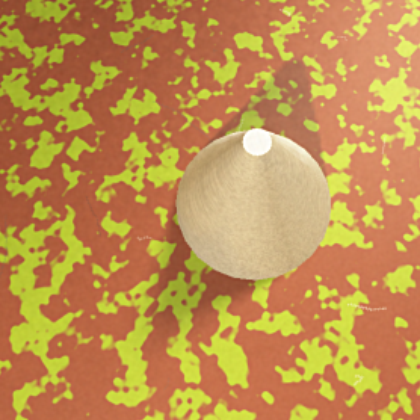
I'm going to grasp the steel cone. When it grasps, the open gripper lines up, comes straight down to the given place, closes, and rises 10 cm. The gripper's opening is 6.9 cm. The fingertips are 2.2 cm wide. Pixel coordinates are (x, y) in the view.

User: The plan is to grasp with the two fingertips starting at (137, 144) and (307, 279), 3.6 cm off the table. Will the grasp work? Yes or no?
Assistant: No
